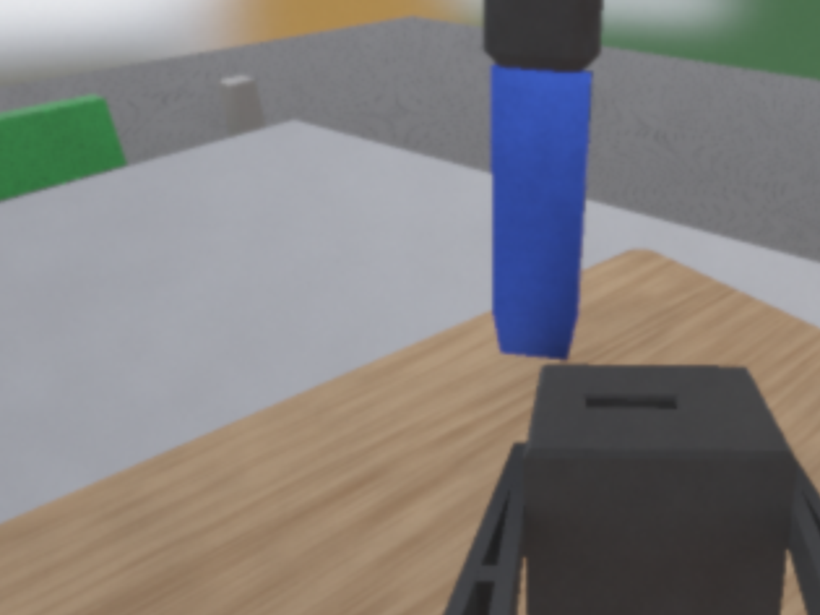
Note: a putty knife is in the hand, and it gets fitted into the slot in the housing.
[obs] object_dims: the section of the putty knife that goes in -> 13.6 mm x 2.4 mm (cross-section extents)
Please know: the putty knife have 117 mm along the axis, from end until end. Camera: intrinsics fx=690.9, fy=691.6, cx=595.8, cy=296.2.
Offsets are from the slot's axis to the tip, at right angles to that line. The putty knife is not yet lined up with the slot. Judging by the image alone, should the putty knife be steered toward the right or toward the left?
Toward the right

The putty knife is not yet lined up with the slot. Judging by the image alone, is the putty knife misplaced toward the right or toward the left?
Toward the left

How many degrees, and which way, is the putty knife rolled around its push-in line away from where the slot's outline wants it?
7° clockwise.

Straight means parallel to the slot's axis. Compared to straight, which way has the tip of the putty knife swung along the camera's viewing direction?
Away from the camera

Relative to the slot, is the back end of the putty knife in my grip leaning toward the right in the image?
Yes

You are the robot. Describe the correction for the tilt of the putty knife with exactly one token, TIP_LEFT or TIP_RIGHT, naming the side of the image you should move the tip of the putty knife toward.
TIP_RIGHT

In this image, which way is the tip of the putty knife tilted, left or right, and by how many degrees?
Left, 3 degrees
